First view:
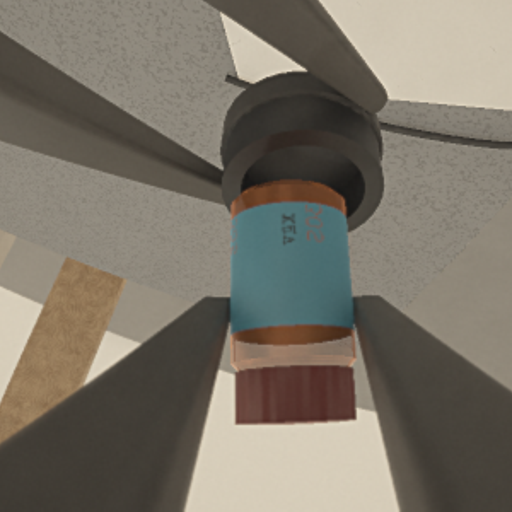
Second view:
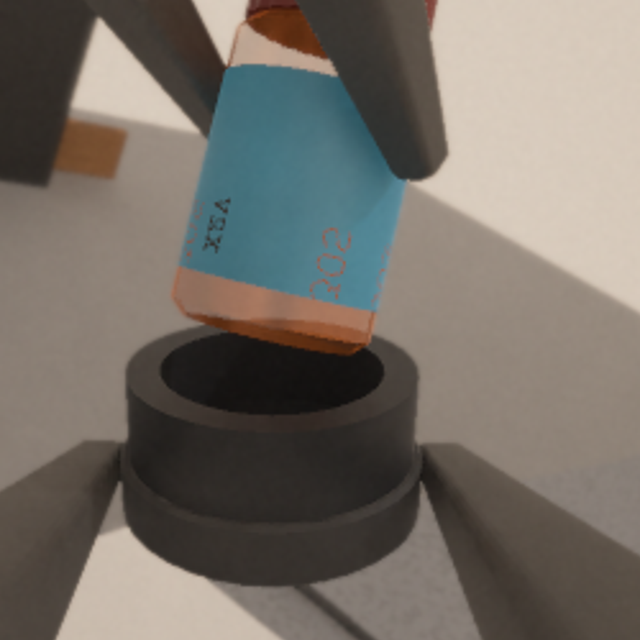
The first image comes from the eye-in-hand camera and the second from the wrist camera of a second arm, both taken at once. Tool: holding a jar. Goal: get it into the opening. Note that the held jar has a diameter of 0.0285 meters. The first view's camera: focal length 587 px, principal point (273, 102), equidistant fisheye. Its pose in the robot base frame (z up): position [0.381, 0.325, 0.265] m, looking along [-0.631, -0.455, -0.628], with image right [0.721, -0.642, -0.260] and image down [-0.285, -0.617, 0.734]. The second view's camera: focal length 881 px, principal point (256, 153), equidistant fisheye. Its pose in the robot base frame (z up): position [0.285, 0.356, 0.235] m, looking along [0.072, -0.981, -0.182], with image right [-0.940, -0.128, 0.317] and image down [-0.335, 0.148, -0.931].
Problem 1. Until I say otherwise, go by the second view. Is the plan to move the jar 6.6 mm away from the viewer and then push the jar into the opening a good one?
Not yet. Tilt the jar's tail end 13° to the left and 16° toward the viewer, pivoting on its leading end. Then make that move, and guide it straight in.
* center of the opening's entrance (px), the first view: (303, 192)
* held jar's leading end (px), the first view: (287, 200)
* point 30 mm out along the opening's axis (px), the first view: (305, 284)
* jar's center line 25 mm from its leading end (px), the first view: (291, 297)
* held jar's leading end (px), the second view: (266, 333)
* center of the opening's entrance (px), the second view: (272, 367)
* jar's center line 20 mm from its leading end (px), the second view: (299, 194)
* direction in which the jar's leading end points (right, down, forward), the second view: [-0.23, 0.97, -0.12]
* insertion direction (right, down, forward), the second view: [0.00, 0.99, 0.15]
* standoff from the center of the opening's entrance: 7.8 mm
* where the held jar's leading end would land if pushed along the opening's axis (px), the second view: (266, 384)
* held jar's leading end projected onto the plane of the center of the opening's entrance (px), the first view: (287, 178)

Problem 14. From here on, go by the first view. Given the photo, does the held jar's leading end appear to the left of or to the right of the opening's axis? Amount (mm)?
4.0 mm left

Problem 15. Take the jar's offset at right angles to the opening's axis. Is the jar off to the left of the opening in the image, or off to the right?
It's off to the left.

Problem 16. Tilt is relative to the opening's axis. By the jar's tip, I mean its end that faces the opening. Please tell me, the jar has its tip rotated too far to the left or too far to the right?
Too far to the left.

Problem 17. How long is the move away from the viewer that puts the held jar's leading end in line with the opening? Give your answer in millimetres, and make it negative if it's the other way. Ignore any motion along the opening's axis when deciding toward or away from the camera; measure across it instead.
5.3

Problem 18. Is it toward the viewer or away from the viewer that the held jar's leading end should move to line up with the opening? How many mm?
5.3 mm away

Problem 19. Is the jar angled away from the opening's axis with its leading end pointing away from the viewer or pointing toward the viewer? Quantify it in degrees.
20° toward

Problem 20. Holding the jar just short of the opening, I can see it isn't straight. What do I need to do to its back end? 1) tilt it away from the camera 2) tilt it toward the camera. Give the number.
2
